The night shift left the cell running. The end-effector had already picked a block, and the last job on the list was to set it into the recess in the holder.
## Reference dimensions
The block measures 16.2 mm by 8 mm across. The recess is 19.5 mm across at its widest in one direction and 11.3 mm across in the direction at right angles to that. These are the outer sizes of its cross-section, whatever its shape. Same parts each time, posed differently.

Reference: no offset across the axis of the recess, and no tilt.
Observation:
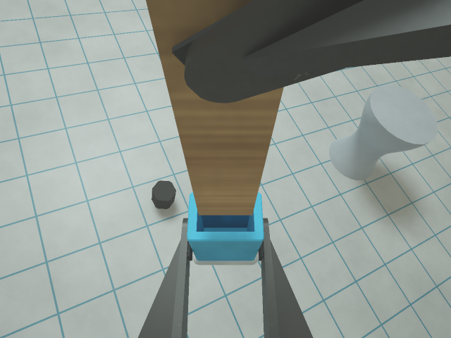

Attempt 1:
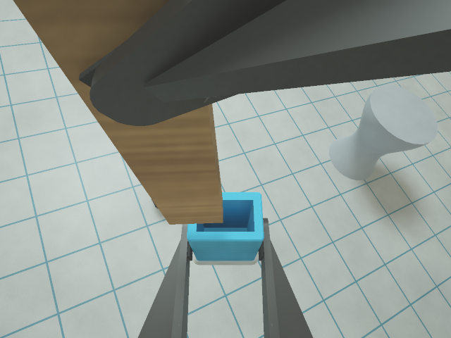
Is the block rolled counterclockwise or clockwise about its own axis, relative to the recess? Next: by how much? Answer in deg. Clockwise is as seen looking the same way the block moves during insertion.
Counterclockwise, 2°

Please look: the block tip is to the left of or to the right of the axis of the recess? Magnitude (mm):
Left, 9.1 mm

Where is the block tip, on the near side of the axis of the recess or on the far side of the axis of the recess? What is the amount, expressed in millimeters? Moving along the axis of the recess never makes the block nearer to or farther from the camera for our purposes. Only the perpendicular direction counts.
Near side, 1.2 mm

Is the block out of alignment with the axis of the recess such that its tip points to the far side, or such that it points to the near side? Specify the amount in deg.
0°

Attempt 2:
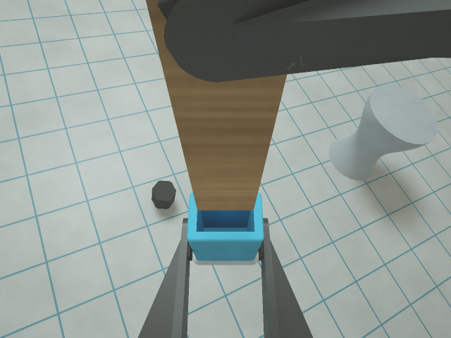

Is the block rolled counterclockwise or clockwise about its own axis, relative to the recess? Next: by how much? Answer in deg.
0°

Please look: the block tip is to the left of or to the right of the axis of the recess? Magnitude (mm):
0.0 mm

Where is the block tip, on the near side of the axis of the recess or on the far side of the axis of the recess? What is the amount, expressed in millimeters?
Near side, 0.1 mm

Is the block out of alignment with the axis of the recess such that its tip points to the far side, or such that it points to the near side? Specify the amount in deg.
0°

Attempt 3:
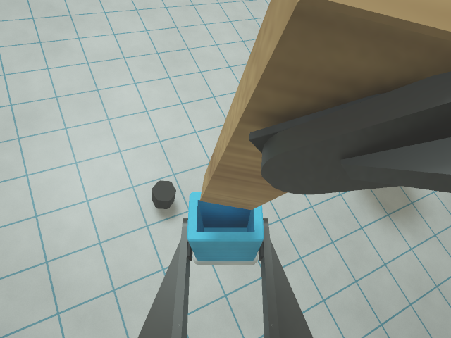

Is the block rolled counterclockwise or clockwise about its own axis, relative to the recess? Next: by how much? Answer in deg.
Clockwise, 8°

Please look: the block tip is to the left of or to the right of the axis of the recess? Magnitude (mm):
Right, 0.7 mm

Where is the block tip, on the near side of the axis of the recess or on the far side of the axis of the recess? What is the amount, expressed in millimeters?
Far side, 3.0 mm

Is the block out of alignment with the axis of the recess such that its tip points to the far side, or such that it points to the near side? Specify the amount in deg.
Far side, 13°
